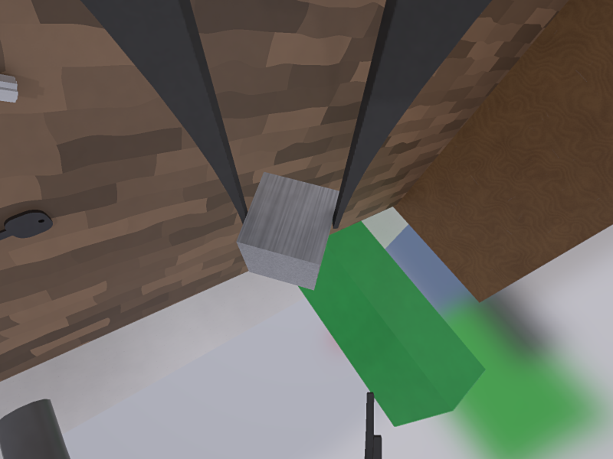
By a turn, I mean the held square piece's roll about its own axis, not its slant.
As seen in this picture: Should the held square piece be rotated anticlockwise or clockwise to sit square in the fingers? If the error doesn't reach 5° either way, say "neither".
Anticlockwise
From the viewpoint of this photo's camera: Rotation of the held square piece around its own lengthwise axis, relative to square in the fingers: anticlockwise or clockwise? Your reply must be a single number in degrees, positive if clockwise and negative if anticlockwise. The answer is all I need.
17
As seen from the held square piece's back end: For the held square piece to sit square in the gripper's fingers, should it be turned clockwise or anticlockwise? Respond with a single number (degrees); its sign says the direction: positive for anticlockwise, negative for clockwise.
17
